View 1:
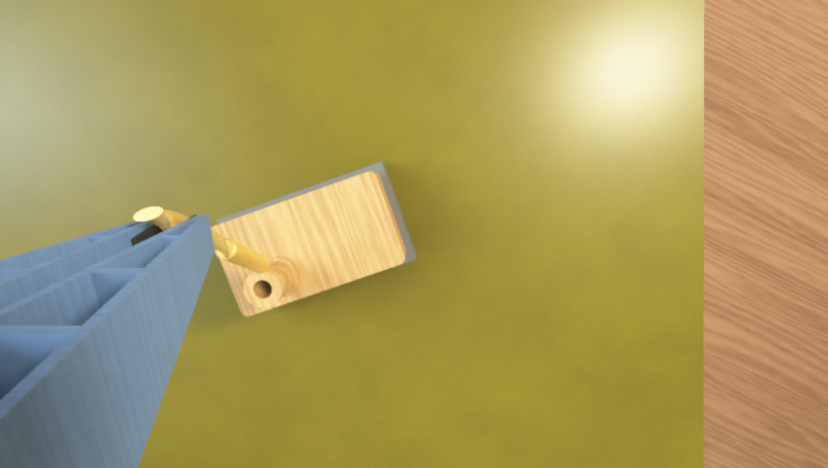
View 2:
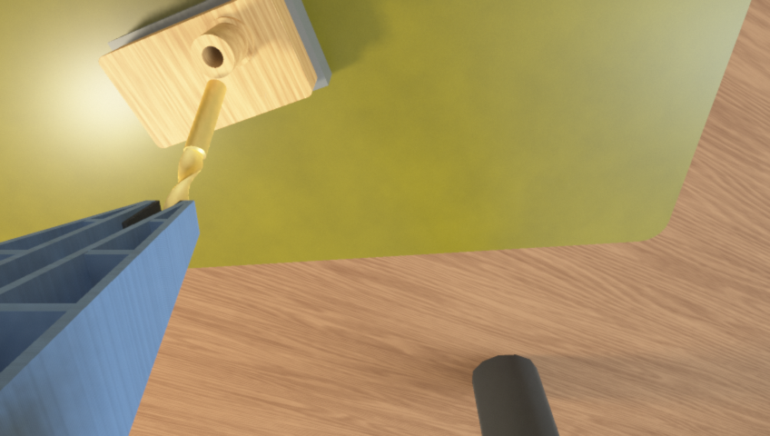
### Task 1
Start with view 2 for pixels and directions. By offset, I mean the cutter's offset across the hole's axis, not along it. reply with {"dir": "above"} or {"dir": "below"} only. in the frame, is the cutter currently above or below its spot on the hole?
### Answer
{"dir": "below"}
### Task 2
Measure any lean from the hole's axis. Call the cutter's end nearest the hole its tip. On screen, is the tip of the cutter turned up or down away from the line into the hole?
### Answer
up
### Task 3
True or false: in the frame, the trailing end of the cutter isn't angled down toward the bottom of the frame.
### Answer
False
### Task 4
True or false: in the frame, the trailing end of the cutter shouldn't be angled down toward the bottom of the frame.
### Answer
True
